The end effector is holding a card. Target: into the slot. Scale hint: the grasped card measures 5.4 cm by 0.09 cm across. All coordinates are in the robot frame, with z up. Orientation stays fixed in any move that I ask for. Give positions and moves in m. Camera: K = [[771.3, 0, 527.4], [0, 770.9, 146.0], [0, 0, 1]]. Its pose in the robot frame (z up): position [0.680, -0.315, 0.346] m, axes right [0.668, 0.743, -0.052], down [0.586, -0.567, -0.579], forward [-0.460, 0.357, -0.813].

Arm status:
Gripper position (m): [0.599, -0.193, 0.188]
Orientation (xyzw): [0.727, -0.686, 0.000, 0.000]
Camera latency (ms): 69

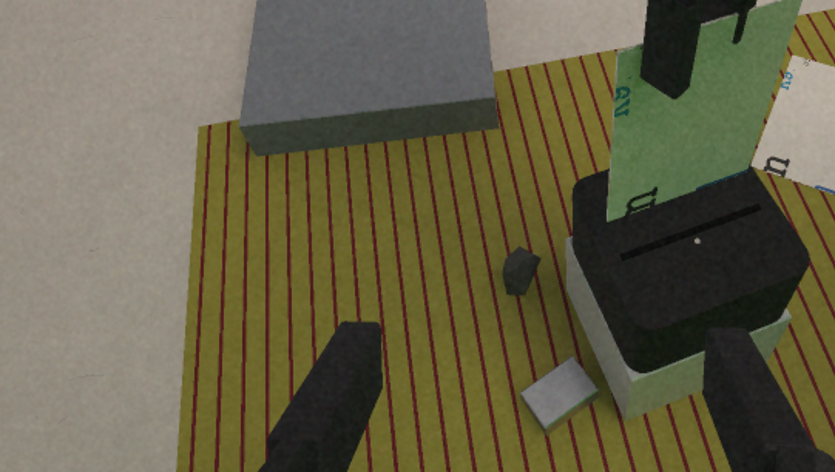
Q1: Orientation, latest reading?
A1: [0.727, -0.686, 0.000, 0.000]

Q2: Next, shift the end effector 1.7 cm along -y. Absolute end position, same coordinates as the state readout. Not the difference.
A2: [0.599, -0.210, 0.188]

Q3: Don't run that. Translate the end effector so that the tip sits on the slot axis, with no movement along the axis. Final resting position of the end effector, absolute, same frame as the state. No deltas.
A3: [0.607, -0.192, 0.188]
